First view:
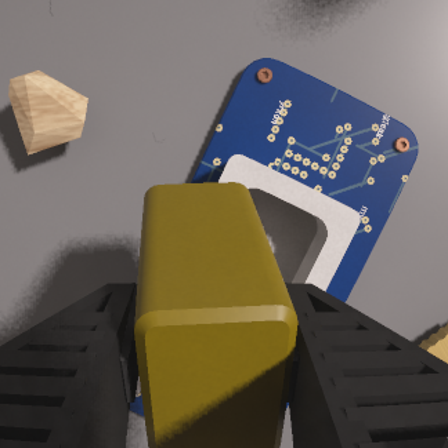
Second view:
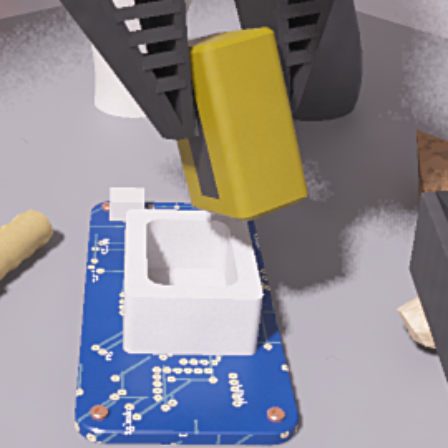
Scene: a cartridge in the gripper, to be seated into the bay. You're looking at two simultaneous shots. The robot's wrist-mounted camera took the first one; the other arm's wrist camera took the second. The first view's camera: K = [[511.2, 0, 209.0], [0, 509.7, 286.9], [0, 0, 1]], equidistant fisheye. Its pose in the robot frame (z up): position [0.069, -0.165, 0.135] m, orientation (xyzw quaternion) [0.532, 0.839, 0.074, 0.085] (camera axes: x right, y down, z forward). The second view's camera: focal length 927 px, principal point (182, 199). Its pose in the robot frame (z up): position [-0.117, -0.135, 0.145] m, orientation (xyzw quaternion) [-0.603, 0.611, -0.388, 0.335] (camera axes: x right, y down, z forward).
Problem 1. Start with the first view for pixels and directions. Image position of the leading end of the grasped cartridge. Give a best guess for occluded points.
(197, 249)
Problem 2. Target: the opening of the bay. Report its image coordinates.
(258, 266)
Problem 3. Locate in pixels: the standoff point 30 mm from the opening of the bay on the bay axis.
(264, 297)
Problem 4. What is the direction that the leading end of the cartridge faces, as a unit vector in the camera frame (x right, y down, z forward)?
[-0.08, -0.54, 0.83]
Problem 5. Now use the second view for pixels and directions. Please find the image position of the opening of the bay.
(190, 250)
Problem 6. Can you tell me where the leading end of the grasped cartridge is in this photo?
(249, 204)
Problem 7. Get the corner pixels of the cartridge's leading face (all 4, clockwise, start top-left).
(195, 208), (251, 188), (307, 199), (246, 222)
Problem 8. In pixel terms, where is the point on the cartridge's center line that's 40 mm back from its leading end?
(213, 47)
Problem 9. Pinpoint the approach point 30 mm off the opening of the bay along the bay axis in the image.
(197, 145)
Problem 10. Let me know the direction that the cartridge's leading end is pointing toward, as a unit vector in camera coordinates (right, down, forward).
[0.23, 0.94, 0.23]
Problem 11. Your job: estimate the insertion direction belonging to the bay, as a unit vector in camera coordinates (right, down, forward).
[-0.06, 0.88, 0.48]
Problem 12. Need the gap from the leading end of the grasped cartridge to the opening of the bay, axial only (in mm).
14.1 mm
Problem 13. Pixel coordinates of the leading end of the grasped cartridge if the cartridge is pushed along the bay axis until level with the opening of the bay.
(244, 252)
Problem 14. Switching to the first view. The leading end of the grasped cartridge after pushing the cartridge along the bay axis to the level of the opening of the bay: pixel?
(202, 240)
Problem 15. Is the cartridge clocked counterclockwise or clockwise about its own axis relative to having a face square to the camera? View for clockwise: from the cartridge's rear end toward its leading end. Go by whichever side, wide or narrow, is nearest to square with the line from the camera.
clockwise
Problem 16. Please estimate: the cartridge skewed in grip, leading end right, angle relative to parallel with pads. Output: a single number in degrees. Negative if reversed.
-4.6
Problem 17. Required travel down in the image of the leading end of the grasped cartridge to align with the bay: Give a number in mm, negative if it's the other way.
5.8
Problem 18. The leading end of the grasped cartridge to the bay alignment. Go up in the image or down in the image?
down
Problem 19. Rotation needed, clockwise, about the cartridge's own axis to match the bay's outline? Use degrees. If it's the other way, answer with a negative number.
25.0
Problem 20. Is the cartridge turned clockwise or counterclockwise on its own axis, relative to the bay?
counterclockwise
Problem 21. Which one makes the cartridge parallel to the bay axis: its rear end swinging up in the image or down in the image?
up
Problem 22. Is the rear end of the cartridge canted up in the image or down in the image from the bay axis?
down
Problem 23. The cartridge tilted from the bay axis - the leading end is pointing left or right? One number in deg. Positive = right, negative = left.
-8.1
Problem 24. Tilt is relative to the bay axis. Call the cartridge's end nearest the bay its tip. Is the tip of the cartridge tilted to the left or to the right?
The tip is tilted to the left.
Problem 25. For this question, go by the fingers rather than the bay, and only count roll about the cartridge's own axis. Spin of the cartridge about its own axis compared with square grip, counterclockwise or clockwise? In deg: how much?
0.0°
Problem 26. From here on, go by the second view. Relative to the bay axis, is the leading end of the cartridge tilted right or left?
right
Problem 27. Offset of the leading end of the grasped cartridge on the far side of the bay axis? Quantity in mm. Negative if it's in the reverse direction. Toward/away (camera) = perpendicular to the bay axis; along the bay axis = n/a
1.9
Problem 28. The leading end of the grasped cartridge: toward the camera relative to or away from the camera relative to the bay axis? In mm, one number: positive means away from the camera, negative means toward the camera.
1.9
